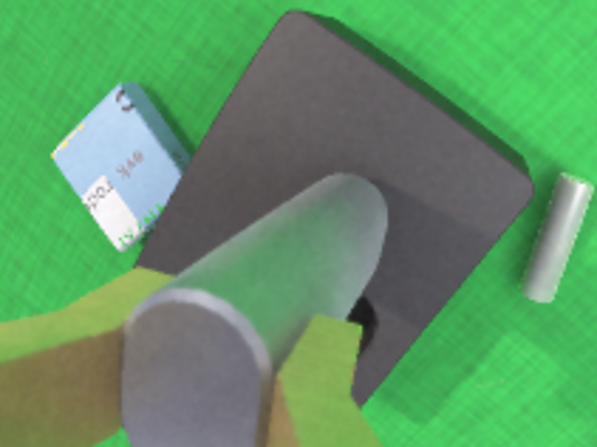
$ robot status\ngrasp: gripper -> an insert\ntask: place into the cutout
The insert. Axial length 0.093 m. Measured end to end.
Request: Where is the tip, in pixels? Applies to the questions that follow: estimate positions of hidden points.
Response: [342, 231]
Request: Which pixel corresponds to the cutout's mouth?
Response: [327, 333]
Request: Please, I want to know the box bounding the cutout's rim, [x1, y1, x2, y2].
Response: [282, 285, 374, 379]
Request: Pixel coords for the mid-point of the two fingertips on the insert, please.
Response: [237, 344]
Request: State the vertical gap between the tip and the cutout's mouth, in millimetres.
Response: 6.5 mm
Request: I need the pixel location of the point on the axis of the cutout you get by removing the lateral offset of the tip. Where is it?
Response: [322, 343]
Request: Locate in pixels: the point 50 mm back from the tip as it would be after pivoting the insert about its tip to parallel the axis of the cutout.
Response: [287, 299]
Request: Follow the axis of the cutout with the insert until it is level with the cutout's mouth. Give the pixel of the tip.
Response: [347, 225]
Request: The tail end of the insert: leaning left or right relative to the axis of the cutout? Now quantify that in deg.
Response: Left, 1 degree
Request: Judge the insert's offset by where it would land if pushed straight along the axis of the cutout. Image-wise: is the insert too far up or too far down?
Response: Too far up
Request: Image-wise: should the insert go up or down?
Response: Down
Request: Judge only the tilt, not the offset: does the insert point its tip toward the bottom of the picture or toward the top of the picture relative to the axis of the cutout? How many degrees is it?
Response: Down, 1 degree
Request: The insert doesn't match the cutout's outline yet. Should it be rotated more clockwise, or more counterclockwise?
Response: It should be rotated more clockwise.
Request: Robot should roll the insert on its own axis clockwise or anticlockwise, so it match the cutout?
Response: clockwise
